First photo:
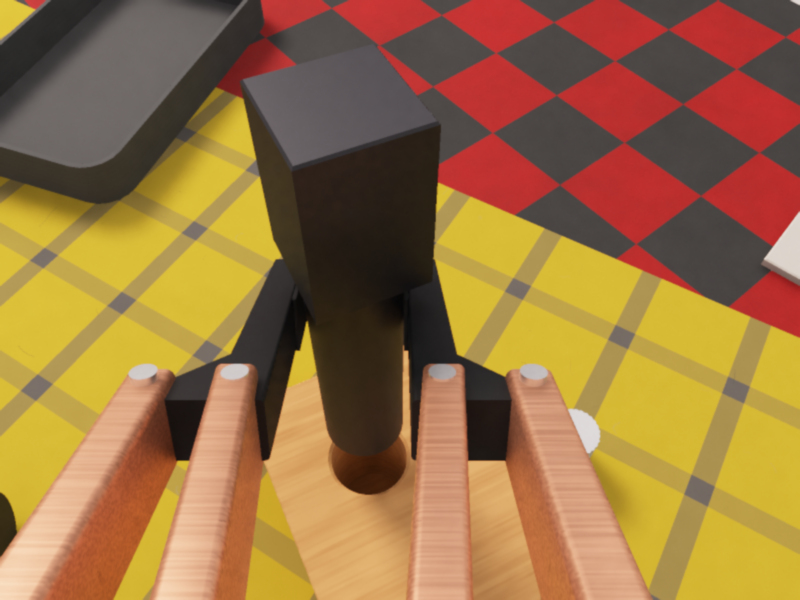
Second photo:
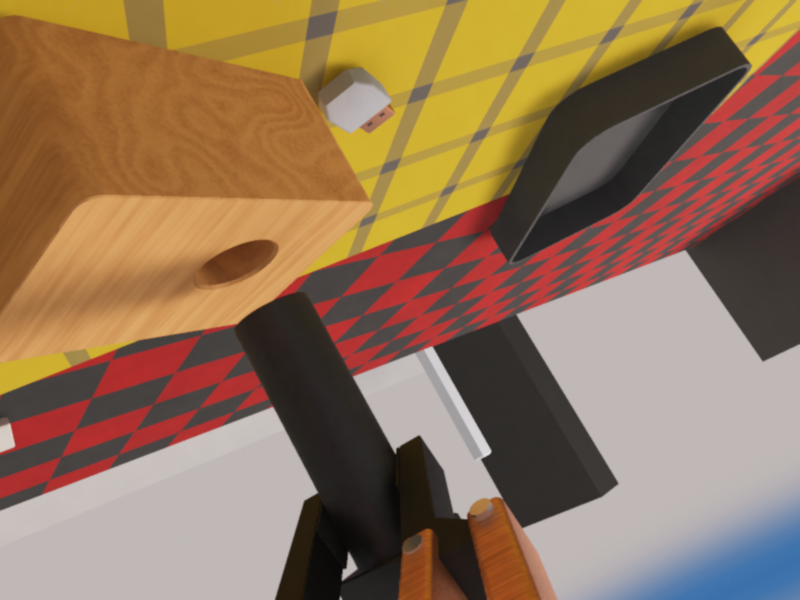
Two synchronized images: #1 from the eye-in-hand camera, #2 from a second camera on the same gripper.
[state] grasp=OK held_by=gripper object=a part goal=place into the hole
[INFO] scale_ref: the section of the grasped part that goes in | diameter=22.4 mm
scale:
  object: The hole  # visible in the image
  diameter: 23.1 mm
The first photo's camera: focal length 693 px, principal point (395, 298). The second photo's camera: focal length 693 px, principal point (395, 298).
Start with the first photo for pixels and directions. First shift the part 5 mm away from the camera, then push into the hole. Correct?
Not yet. That move goes the wrong way. Tilt the part's rear end 3° towards the camera, pivoting on its tip. Move the part 5 mm towards the camera. Then push it straight in.
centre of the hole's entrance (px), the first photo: (369, 456)
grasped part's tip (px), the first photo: (364, 420)
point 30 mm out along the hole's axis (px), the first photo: (365, 413)
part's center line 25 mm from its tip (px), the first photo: (360, 374)
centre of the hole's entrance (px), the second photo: (236, 265)
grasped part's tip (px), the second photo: (271, 313)
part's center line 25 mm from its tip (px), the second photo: (314, 392)
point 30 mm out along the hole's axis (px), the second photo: (284, 360)
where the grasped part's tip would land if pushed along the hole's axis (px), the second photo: (247, 266)
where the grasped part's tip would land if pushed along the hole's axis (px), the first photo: (366, 441)
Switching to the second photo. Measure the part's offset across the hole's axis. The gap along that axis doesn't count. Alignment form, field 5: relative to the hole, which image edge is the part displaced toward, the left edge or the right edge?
Right edge
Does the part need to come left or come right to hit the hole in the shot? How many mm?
Left, 2 mm
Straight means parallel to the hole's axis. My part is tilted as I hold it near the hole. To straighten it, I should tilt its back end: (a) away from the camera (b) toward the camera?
b
